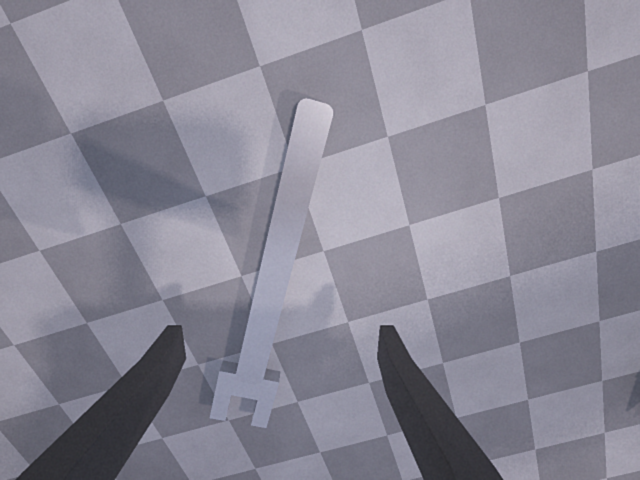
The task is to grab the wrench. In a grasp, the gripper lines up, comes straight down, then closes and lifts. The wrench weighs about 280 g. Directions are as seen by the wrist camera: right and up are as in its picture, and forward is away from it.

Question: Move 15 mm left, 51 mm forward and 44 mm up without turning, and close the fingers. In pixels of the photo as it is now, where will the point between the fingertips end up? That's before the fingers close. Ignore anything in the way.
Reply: [262, 228]

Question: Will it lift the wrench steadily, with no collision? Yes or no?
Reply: Yes

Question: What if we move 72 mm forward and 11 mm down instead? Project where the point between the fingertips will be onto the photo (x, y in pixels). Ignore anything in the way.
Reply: [294, 326]

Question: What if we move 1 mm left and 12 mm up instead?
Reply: [279, 311]

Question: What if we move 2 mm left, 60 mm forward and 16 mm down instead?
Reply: [289, 342]

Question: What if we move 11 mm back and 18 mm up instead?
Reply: [279, 299]

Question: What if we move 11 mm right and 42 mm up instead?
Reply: [310, 230]

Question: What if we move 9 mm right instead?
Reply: [306, 342]

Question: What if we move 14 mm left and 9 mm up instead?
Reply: [244, 318]
